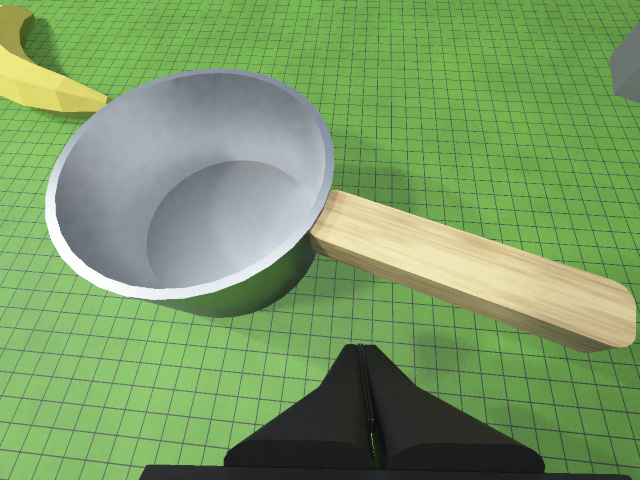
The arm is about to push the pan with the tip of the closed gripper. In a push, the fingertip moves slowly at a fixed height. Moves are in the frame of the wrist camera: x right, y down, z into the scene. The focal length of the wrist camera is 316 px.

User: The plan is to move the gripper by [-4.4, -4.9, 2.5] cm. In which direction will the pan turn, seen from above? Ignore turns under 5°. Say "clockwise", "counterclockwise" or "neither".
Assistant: neither
